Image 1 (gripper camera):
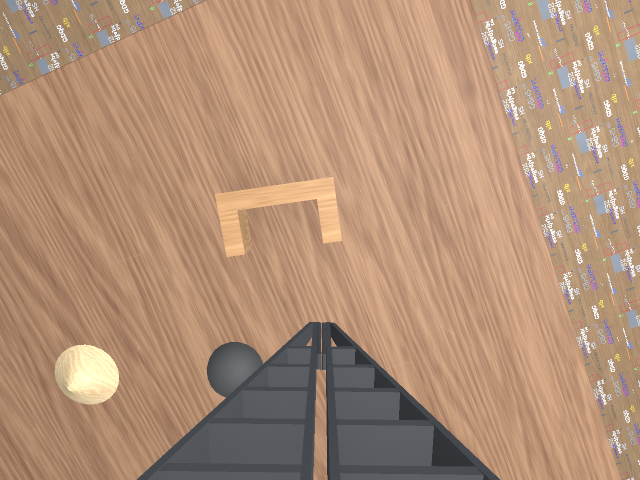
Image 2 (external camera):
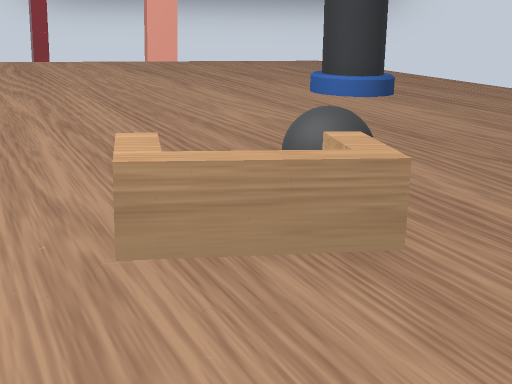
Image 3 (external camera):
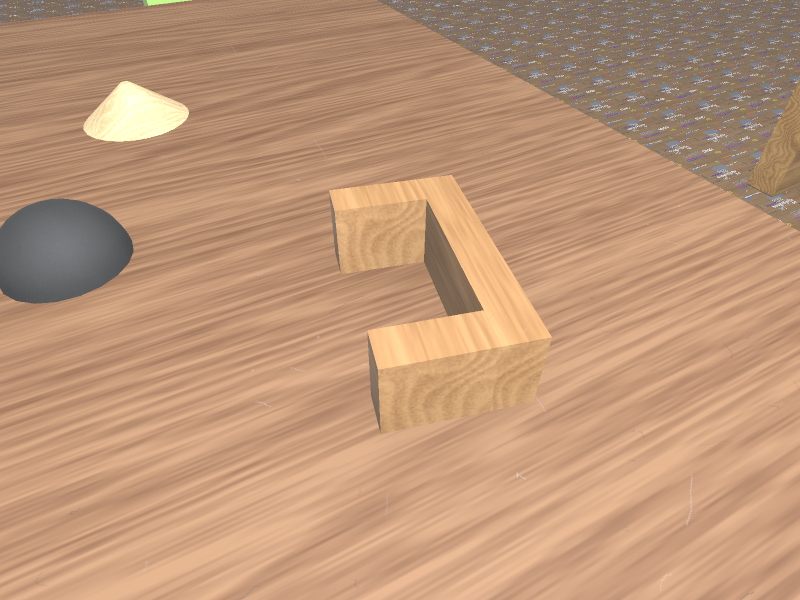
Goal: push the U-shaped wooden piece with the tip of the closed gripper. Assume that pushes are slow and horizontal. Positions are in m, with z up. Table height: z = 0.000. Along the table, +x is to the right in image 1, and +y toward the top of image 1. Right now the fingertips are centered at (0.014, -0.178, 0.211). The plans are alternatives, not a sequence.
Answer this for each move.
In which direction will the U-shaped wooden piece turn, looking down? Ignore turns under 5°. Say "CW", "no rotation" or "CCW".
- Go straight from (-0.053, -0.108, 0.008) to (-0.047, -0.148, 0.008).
CCW
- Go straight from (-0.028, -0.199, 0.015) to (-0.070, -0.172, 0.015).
CW
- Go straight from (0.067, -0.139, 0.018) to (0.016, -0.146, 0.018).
no rotation
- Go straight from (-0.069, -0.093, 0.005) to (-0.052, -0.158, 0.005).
CCW
